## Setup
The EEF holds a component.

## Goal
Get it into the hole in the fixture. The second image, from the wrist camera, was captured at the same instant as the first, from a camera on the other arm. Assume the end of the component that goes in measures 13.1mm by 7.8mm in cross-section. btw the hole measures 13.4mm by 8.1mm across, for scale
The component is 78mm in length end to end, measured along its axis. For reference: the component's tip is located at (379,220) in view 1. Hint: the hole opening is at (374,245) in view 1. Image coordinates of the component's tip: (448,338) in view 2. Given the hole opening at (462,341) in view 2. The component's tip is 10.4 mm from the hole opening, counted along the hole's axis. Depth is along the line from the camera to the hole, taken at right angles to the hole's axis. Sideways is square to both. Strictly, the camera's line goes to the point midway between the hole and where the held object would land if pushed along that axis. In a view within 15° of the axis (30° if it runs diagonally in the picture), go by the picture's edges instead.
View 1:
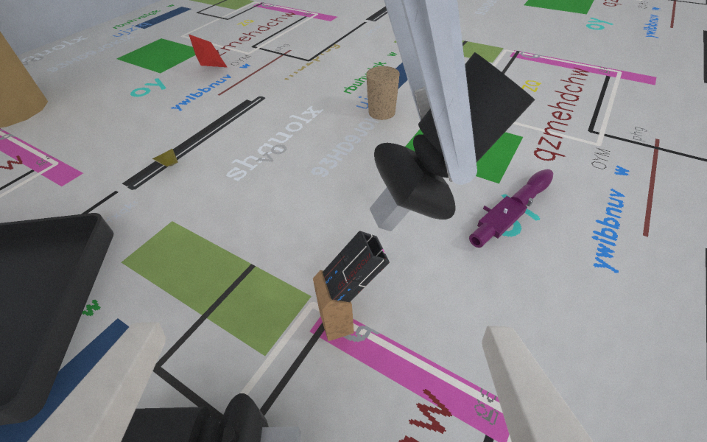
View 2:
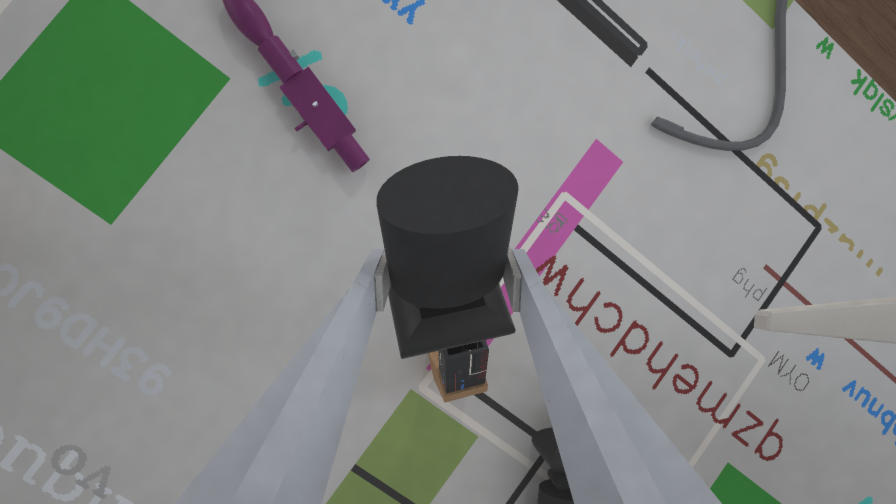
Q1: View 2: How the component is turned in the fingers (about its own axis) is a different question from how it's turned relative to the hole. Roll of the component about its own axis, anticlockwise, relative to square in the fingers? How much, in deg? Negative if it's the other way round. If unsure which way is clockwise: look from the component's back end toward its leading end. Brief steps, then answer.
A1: Across its leading end, its midline runs from (431,342) to (464,334)
Square in the fingers, that would run from (430,338) to (465,338)
So it's rolled about 14° anticlockwise
Answer: +14
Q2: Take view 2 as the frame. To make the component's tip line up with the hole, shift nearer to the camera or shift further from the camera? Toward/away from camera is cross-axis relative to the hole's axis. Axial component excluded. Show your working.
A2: View 2: leading end at (448,338), hole at (462,341)
View 1: leading end at (379,220), hole at (374,245)
Let g be the gap along the axis, d the offset away from view 2's camera, and s the offset to the right in view 2
s ≈ -5.5 mm
In view 2 it looks 0.8 mm out along the axis: 0.46 g + 0.89 d + 0.03 s = 0.8
In view 1 it looks 10.3 mm out along the axis: 0.89 g + 0.24 d - 0.38 s = 10.3
Solving: g = 10.4 mm, d = -4.3 mm
Answer: further
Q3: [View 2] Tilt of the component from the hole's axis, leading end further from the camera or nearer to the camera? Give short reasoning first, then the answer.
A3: If it were straight, the component would be seen about 27° from end-on
It's seen about 25° from end-on
Its back end leans 27 - 25 = 2° nearer to the camera, so its leading end points further from the camera
Answer: further
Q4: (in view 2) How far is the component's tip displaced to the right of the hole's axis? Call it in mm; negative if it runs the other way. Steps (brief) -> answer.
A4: Leading end at (448,338), hole at (462,341)
Gap along the axis ≈ 10.4 mm
Pushed straight in, it lands at (448,351)
Its miss has a component of 14.6 px to the left
Scale that way ≈ 2.66 px/mm
Offset = 14.6 / 2.66 = 5.5 mm
Answer: -5.5
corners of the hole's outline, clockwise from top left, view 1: (363,233), (375,237), (385,258), (373,254)
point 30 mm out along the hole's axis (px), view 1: (417,201)
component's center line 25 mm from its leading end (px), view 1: (413,180)
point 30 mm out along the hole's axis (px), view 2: (464,299)
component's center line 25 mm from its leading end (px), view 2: (448,304)
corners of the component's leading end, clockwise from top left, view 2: (428,332), (462,325), (467,343), (433,351)
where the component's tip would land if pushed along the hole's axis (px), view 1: (366,234)
